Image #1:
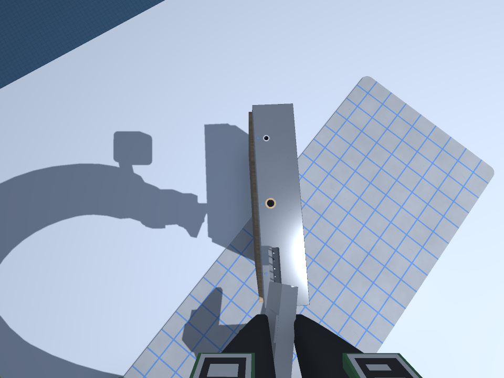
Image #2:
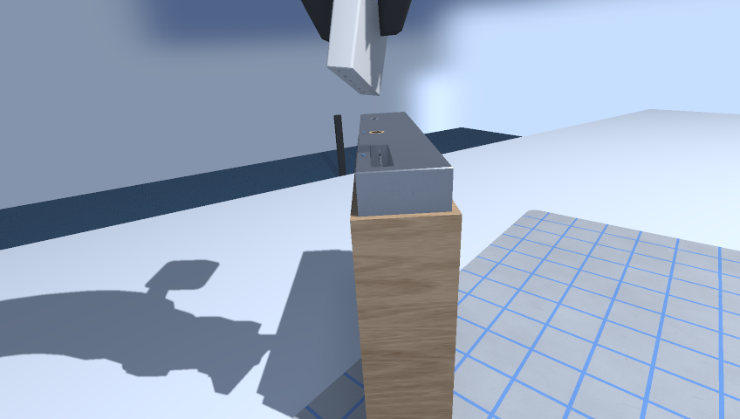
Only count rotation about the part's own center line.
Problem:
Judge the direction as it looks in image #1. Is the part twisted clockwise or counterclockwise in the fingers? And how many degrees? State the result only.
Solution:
10° clockwise
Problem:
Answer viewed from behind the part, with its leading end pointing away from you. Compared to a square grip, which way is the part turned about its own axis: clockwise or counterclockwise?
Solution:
clockwise
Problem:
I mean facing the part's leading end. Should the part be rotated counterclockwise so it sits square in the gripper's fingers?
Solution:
no
